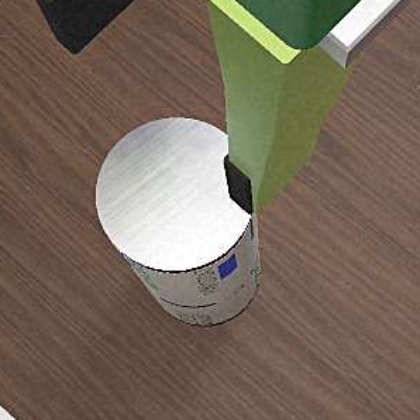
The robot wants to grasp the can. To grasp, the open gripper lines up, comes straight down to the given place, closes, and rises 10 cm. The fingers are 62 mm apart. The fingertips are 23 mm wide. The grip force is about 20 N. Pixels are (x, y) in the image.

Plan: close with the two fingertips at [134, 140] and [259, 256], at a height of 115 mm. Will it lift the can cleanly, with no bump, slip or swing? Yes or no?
Yes
